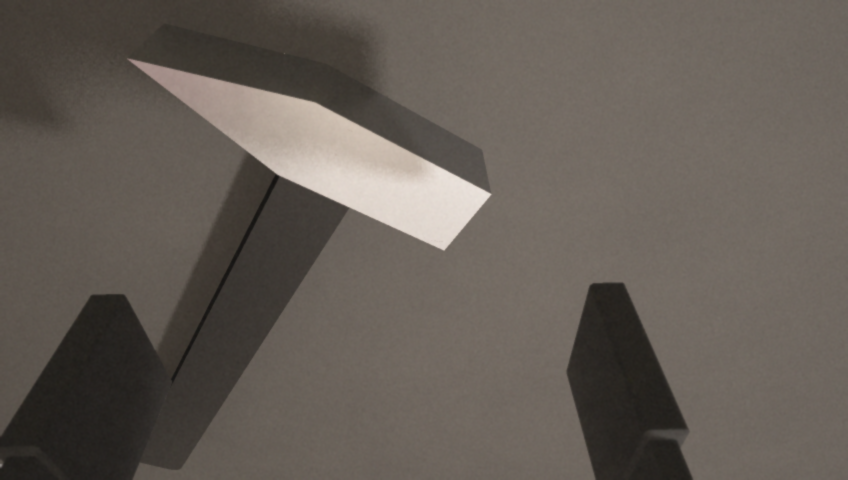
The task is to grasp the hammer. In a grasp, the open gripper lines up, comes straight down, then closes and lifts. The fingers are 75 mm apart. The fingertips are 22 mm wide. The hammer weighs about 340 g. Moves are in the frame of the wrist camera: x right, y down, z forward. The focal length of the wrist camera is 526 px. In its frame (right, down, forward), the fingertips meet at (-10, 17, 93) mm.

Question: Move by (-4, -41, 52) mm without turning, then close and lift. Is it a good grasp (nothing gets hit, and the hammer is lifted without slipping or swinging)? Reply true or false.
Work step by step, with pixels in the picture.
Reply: Open fingertips: (233, 155) and (505, 149)
Their height above the table: 12 mm
Way in: clear.
The fingers overlap it by 11 mm from their tips.
Width at the pads: 64 mm
Once gripped, the pads press on it about 15° from head-on.
Weight: about 340 g
Center of mass: (333, 174), 10 mm horizontally from the middle of where it's gripped
The pads can hold that.
Answer: true
